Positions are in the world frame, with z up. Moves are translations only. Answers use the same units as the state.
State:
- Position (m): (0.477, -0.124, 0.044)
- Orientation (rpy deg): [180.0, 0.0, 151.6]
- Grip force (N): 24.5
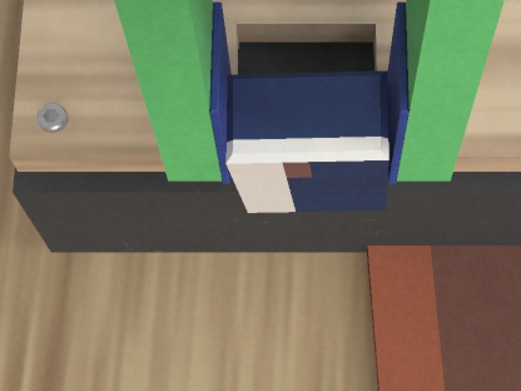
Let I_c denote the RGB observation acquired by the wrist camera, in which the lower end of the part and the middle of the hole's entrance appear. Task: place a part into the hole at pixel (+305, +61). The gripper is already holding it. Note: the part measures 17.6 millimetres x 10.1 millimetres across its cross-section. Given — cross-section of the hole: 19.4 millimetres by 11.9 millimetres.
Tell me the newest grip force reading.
24.5 N
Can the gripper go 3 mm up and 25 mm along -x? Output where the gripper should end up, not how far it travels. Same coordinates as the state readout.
(0.452, -0.124, 0.047)
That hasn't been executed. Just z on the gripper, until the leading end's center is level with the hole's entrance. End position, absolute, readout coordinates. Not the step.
(0.477, -0.124, 0.041)
